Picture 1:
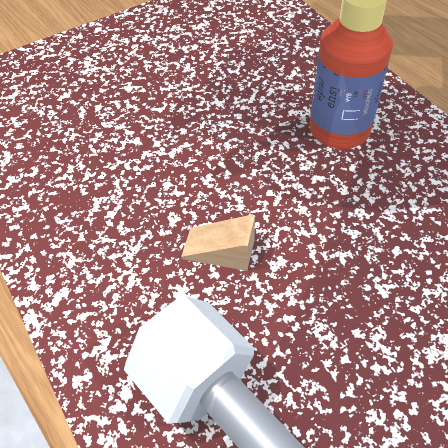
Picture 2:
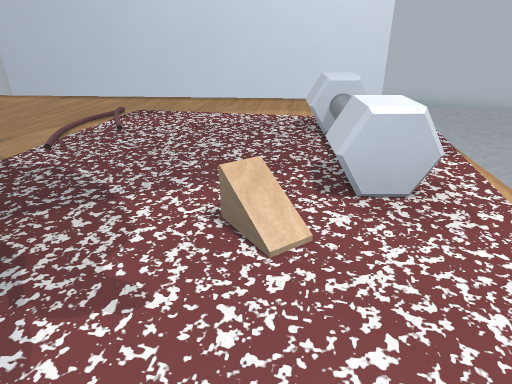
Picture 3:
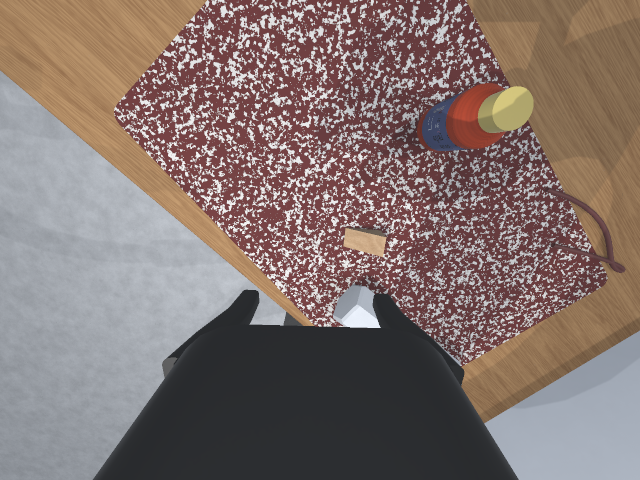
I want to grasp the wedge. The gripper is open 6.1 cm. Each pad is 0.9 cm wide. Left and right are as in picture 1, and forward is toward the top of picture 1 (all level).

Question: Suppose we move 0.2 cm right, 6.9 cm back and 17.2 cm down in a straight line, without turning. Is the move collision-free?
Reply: Yes
